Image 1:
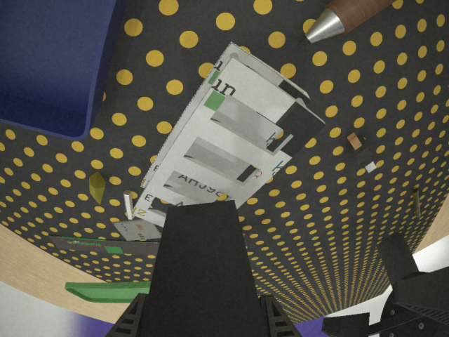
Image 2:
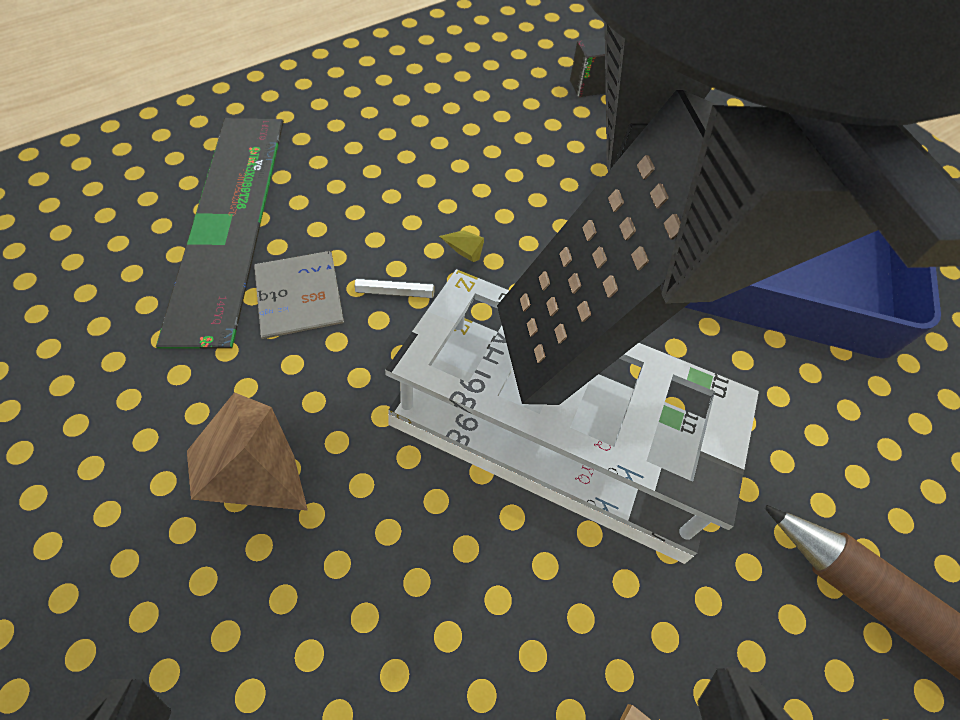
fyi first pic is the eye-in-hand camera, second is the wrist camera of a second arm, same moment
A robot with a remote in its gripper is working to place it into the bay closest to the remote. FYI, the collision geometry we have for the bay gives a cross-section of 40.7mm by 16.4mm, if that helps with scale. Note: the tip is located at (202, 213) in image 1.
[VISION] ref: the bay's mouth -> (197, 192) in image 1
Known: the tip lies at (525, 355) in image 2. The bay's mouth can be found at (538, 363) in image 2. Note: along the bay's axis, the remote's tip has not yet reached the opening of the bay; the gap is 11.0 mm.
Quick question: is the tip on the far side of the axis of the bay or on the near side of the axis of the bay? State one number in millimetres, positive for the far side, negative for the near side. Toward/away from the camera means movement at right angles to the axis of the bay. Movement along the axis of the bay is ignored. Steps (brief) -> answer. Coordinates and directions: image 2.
Image 2: tip at (525, 355), bay at (538, 363)
Image 1: tip at (202, 213), bay at (197, 192)
Let g be the gap along the axis, d the offset away from image 2's camera, and s the offset to the right in image 2
s ≈ -5.4 mm
In image 2 it looks 1.5 mm out along the axis: 0.6 g + 0.8 d + 0.02 s = 1.5
In image 1 it looks 12.8 mm out along the axis: 0.73 g - 0.19 d - 0.65 s = 12.8
Solving: g = 11.1 mm, d = -6.3 mm
Answer: -6.3
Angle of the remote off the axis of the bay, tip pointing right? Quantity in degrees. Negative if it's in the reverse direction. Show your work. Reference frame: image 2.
Tip at (525, 355)
50 mm back along its center line: (614, 268)
If it were straight, that would be at (553, 251)
The difference has a component of 63.5 px right
At about 3.53 px/mm, that's 63.5 / 3.53 = 18.0 mm
Its tail end leans asin(18.0 / 50) = 21° that way, so its tip points left
Answer: -21
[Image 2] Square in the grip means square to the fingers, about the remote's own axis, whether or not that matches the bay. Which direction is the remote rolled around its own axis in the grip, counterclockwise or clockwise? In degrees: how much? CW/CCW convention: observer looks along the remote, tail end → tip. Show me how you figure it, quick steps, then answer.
Across its tip, its midline runs from (514, 311) to (538, 403)
Square in the fingers, that would run from (517, 311) to (535, 403)
So it's rolled about 5° counterclockwise
Answer: 5° counterclockwise
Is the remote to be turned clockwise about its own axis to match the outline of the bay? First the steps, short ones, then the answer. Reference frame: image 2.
Across its tip, its midline runs from (514, 311) to (538, 403)
Matched to the bay, that would run from (542, 323) to (507, 391)
So it's rolled about 38° counterclockwise
Answer: Yes
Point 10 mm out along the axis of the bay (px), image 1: (196, 204)
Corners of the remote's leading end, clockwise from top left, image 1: (170, 207), (232, 200), (234, 219), (174, 226)
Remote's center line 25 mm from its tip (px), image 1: (202, 238)
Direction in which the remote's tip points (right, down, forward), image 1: [-0.08, -0.35, 0.93]
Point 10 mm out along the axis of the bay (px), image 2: (543, 347)
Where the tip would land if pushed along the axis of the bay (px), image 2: (521, 372)
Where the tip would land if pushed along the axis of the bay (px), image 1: (203, 200)
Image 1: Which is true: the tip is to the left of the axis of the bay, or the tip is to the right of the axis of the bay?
Right
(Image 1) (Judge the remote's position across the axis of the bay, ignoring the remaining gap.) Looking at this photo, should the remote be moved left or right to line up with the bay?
It should be moved left.
